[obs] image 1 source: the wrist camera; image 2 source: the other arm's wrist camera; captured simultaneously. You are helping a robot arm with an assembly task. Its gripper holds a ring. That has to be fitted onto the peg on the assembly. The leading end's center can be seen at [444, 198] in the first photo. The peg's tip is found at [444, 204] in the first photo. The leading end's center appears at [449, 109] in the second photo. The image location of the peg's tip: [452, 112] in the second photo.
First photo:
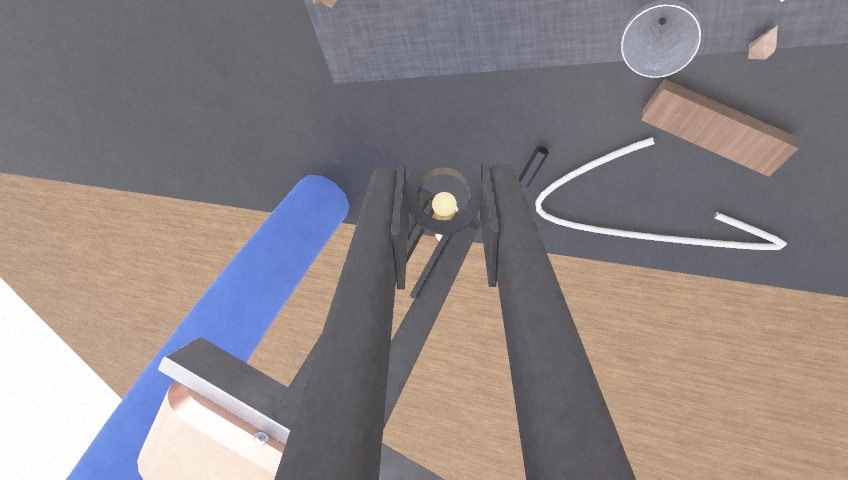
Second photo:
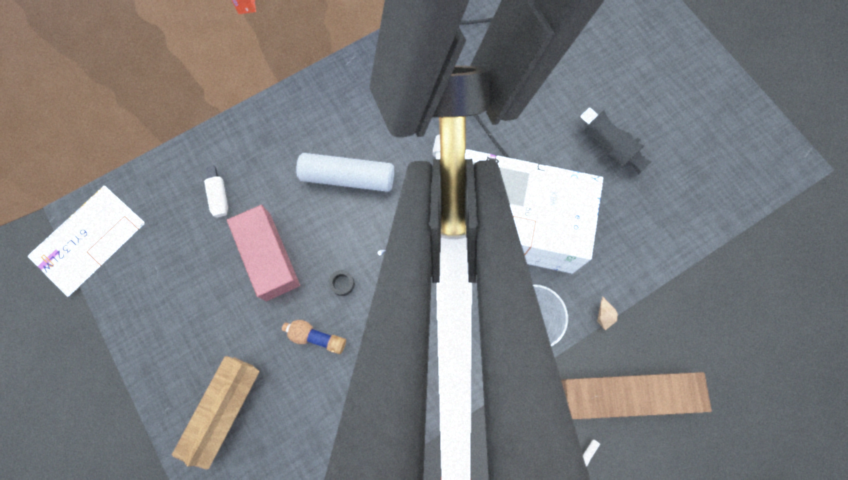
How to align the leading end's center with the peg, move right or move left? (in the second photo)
right
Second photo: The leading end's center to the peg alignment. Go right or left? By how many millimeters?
1 mm right
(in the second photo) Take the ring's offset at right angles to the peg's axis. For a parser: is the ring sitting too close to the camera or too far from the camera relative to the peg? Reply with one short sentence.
It is too far from the camera.
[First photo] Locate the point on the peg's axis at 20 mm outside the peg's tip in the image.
[444, 194]
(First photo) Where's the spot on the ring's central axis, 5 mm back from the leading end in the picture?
[443, 196]
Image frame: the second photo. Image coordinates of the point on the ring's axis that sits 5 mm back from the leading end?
[449, 89]
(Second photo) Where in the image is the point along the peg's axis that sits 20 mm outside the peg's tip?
[451, 27]
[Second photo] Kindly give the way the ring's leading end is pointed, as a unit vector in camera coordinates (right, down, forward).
[0.03, 0.90, 0.44]
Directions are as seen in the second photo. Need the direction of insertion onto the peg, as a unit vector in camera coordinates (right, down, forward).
[0.03, 0.90, 0.44]
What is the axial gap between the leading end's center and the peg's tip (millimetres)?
0
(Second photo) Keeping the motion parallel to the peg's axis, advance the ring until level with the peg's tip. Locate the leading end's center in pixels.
[449, 111]
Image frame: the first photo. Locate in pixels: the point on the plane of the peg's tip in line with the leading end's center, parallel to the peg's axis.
[444, 198]
